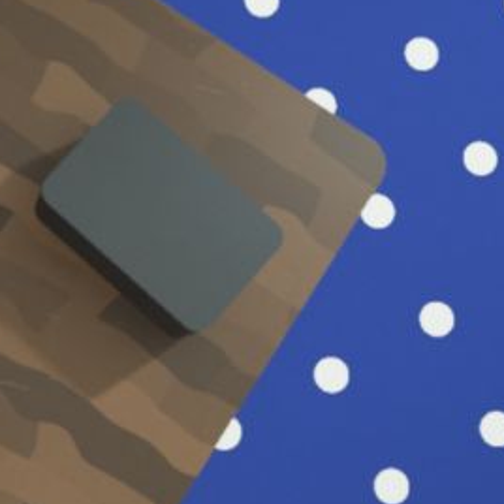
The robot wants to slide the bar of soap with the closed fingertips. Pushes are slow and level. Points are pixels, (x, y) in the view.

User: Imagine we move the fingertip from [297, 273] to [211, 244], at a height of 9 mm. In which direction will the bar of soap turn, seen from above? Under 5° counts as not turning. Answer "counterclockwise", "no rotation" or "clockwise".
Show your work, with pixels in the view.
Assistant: In the view, it goes mostly left.
The center of mass is at [154, 222].
The push's line passes through the center of mass.
Pushing left, through the center of mass, slides it with almost no turn.
Answer: no rotation
